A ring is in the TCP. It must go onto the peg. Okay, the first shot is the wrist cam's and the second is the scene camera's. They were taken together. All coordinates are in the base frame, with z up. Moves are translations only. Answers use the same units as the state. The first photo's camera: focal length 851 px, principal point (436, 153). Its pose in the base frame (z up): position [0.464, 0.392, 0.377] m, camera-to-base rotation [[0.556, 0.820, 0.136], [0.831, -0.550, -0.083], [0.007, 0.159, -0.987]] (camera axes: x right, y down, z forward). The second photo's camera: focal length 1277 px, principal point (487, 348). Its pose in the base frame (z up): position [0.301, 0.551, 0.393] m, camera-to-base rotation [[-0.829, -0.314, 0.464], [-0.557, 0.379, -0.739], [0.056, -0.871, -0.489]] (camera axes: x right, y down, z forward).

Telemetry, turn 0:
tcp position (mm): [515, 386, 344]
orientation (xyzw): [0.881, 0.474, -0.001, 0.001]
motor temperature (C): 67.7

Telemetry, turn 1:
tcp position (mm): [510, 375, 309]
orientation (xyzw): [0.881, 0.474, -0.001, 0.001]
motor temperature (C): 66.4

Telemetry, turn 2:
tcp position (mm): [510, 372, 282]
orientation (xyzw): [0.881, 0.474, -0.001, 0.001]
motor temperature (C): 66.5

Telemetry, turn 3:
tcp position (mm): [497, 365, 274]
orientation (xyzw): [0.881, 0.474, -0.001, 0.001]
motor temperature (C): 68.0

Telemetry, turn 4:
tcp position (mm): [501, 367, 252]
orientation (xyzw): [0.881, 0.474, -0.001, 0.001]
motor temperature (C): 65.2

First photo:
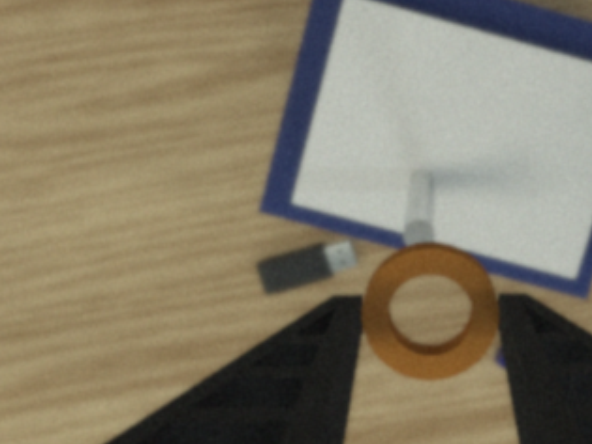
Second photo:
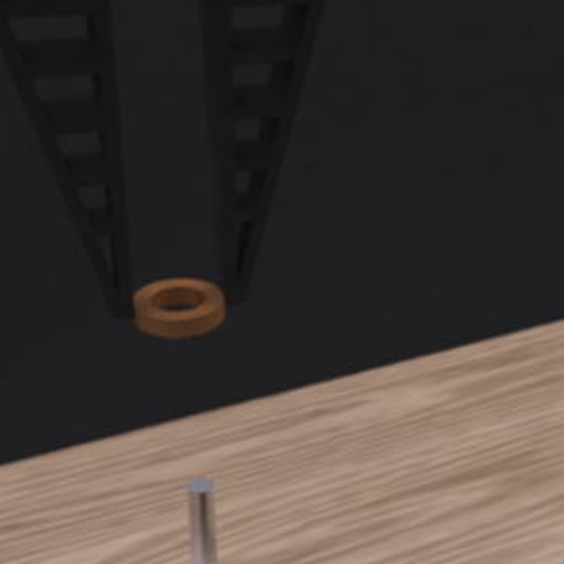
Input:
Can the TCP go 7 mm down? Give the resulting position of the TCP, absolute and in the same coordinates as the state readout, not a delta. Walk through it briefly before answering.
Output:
Now at [501, 367, 252]
Move by [0, 0, -7]
x: 501 + 0 = 501
y: 367 + 0 = 367
z: 252 - 7 = 245
=> [501, 367, 245]
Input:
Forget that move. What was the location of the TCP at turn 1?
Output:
[510, 375, 309]
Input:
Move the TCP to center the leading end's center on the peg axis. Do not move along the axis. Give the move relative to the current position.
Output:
[0, -3, 0]
